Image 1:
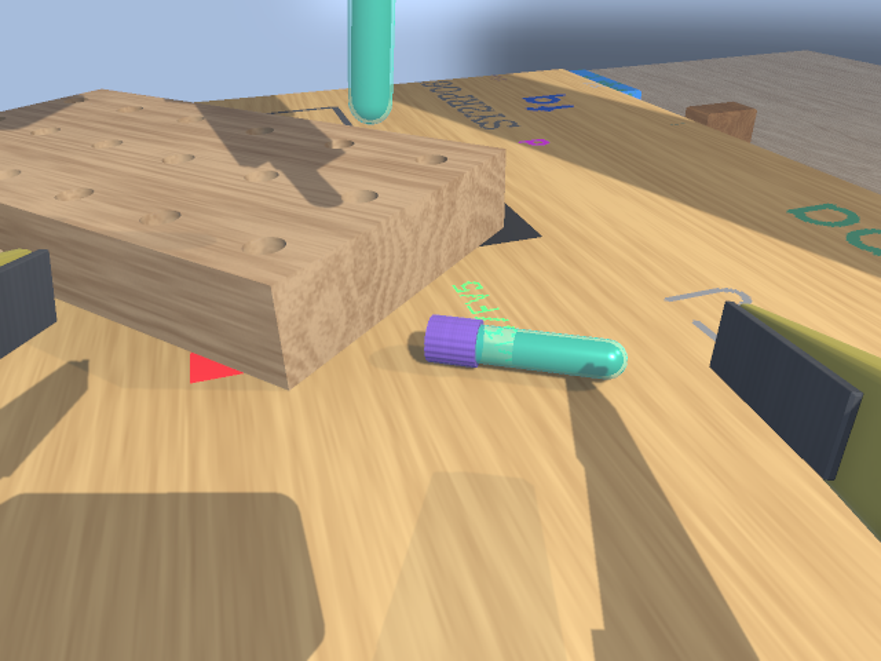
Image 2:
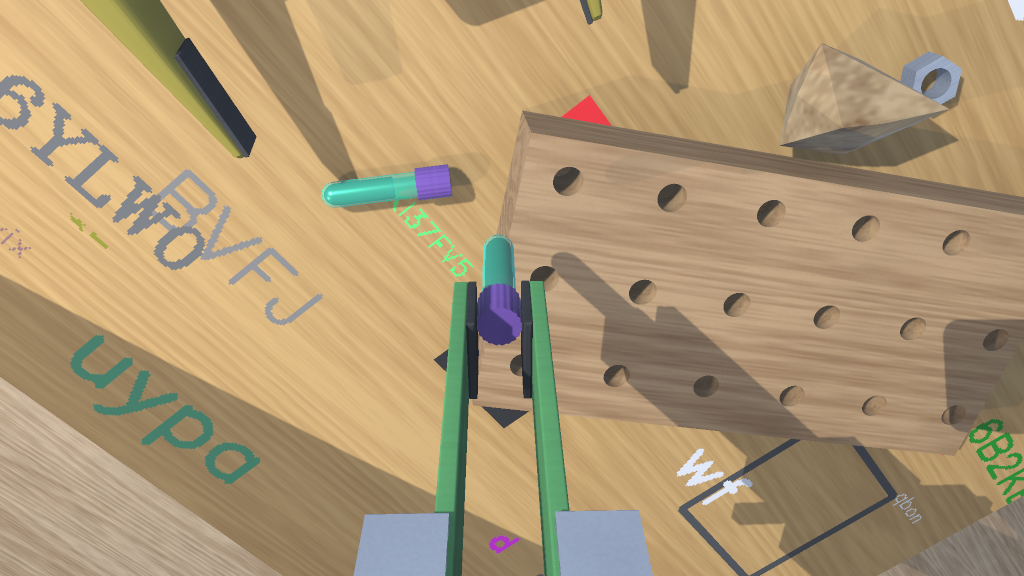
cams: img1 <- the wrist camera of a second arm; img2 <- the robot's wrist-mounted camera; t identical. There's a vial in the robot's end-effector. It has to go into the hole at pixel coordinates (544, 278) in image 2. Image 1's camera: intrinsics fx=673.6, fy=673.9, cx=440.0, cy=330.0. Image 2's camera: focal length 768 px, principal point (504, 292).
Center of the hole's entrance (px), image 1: (359, 196)
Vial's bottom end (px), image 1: (369, 123)
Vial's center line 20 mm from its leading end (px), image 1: (371, 16)
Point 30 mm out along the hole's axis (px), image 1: (348, 77)
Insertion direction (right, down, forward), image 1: [0.02, 0.85, 0.52]
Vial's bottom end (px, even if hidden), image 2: (498, 242)
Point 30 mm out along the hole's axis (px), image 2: (557, 323)
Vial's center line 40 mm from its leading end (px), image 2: (499, 317)
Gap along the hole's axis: 27 mm
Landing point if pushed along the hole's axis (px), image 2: (491, 208)
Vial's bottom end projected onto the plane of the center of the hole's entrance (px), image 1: (379, 244)
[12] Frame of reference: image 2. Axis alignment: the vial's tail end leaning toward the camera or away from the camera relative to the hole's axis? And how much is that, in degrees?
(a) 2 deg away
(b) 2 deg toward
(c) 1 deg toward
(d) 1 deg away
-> a
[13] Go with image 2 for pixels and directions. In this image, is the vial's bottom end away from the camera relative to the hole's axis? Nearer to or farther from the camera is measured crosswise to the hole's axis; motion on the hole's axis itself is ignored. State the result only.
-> No
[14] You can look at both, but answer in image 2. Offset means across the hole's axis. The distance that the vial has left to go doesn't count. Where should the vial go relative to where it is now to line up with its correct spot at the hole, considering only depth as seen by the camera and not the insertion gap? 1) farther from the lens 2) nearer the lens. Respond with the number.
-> 1
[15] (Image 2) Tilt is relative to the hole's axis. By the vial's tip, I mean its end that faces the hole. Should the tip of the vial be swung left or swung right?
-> It should be swung left.
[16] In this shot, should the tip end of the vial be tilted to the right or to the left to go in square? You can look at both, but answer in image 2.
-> It should be tilted to the left.
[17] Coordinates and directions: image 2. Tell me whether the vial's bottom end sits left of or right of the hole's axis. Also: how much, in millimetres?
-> Left, 11 mm
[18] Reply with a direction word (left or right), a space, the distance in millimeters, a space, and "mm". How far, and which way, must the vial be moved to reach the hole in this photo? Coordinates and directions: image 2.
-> right 11 mm
